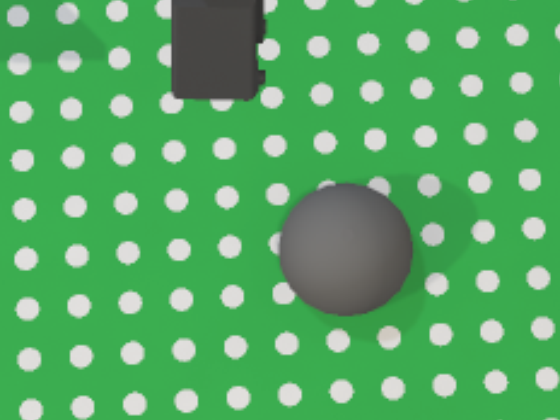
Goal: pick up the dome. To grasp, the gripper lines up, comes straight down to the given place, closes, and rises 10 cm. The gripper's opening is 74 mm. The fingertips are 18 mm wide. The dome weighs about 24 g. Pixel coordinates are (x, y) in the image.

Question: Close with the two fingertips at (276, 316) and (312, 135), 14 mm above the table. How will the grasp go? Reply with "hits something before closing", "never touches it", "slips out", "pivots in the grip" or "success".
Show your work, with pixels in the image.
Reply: Way in: clear.
The fingers overlap it by 9 mm from their tips.
They meet a corner or a slope.
That's too steep for friction to hold.
Answer: slips out
